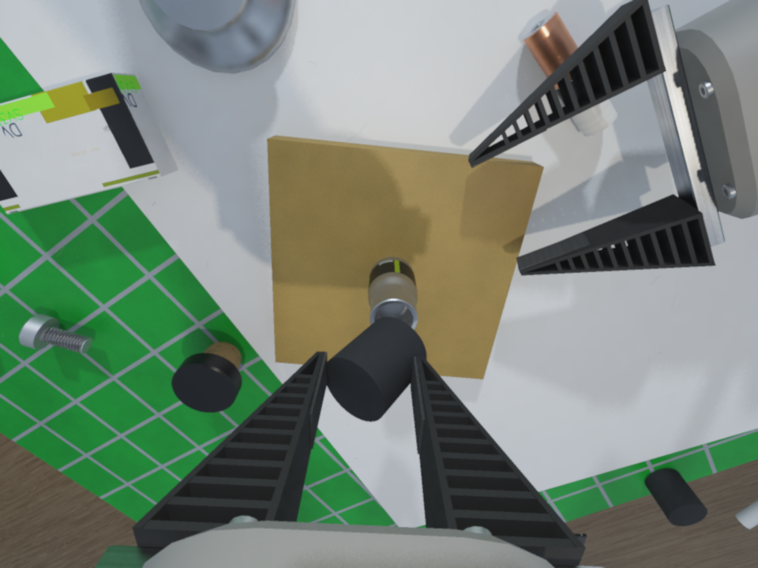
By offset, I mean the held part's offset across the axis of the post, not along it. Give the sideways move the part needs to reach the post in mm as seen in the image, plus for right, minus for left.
-1 mm

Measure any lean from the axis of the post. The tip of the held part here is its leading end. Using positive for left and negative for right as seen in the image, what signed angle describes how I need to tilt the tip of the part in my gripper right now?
34°

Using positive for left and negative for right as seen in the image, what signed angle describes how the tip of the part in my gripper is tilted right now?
-34°
